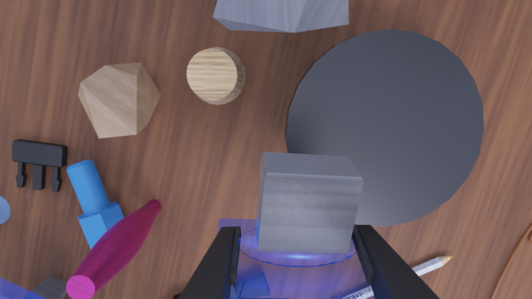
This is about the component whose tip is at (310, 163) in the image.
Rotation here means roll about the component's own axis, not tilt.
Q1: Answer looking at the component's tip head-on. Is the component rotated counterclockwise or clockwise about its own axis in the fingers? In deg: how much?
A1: counterclockwise, 4 deg
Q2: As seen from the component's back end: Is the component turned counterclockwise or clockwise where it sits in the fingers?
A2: clockwise
